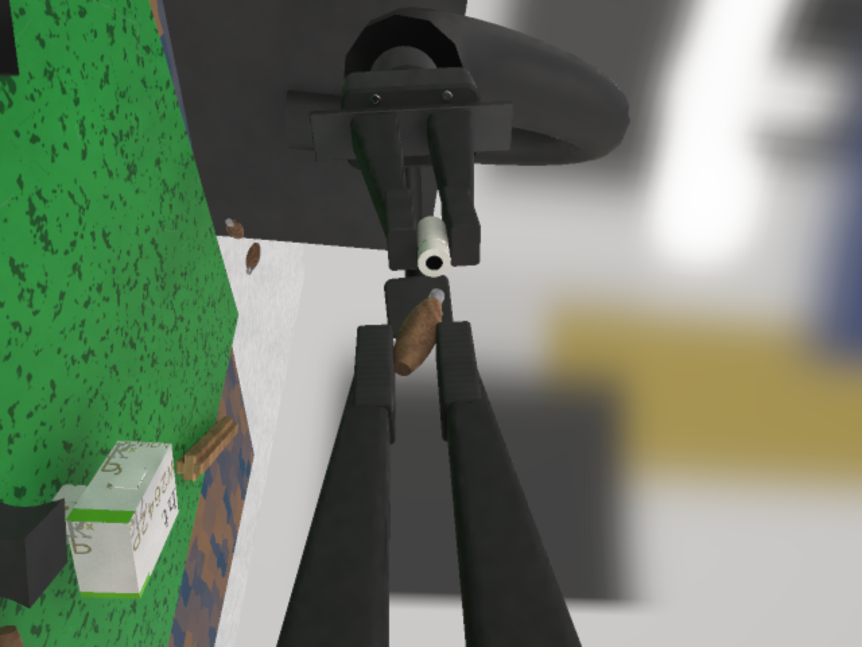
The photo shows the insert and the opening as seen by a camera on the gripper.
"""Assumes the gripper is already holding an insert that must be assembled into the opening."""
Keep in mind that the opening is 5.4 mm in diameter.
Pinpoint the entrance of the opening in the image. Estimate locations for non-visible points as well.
(434, 263)
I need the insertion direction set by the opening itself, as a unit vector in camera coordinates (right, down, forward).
[-0.04, -0.60, 0.80]
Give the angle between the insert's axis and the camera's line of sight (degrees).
41
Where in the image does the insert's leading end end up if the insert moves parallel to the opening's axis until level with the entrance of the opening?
(436, 274)
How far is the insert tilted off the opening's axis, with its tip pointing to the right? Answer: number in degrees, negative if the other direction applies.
20
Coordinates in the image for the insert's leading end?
(437, 294)
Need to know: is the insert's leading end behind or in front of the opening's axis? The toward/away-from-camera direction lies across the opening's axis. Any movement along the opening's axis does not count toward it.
Behind
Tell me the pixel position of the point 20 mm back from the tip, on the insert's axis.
(418, 334)
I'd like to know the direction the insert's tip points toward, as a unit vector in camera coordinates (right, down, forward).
[0.29, -0.62, 0.72]
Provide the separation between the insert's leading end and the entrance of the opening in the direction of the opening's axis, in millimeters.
11.9
